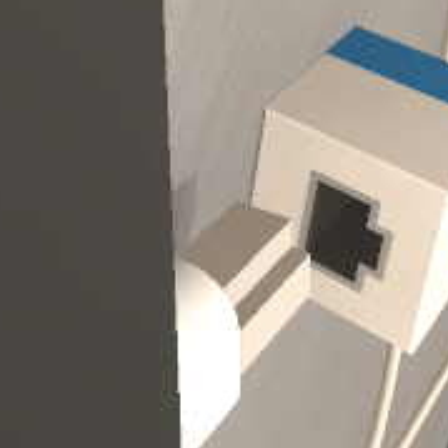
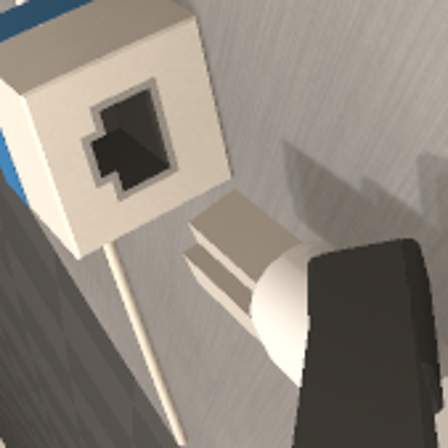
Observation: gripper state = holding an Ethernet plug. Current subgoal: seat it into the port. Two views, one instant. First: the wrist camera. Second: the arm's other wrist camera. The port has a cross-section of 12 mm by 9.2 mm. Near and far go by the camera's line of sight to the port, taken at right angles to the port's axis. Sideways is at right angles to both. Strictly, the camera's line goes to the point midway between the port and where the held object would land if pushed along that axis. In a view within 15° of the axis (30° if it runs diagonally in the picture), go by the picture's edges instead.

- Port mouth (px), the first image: (336, 231)
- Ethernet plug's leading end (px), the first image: (265, 255)
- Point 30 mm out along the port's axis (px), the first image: (205, 382)
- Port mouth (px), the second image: (135, 140)
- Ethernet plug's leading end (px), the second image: (227, 238)
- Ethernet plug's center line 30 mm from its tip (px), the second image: (392, 383)
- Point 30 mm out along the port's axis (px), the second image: (269, 247)
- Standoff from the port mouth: 17.0 mm
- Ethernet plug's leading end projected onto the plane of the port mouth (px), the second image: (158, 181)
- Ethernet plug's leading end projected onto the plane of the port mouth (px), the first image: (335, 180)

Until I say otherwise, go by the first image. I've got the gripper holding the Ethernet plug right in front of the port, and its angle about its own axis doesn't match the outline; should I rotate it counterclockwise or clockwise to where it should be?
Rotate it 10.3° clockwise.

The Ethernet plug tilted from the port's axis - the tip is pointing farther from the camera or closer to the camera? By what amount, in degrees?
Farther, 1.7°

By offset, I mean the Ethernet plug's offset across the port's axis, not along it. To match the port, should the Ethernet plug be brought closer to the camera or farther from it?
Farther

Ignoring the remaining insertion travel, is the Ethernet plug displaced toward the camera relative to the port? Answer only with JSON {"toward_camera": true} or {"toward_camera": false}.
{"toward_camera": true}

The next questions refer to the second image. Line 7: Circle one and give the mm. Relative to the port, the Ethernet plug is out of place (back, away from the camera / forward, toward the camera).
Back, away from the camera, 6.8 mm

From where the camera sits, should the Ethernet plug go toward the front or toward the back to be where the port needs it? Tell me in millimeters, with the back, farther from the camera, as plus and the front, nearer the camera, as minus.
-6.8 mm
